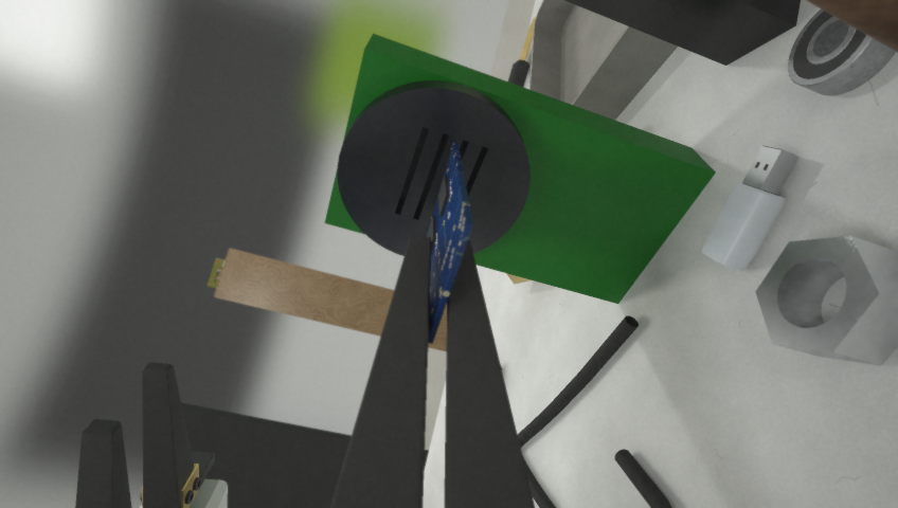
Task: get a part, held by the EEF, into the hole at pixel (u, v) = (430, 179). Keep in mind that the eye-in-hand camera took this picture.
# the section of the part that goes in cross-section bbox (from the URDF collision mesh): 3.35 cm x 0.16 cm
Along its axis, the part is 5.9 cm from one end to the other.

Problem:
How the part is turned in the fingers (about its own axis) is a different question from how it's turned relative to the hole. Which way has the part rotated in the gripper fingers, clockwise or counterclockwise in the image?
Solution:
Clockwise

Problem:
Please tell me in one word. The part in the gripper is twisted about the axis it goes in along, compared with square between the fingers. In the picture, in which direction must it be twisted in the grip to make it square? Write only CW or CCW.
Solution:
CCW

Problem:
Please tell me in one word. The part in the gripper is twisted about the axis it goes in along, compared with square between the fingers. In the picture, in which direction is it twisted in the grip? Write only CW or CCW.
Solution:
CW

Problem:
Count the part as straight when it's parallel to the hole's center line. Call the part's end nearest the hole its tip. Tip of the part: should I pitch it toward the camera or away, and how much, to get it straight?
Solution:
Toward, 6.7°

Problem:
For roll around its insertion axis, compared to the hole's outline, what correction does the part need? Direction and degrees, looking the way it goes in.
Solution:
Clockwise 3.1°

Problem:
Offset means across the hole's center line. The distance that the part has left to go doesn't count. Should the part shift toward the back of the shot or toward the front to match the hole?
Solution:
Toward the front

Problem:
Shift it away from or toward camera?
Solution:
Toward

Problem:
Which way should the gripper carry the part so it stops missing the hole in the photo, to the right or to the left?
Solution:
It should carry it to the left.

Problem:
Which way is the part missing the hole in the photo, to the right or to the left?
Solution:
It's missing it to the right.

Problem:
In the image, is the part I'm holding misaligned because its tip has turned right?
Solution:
No
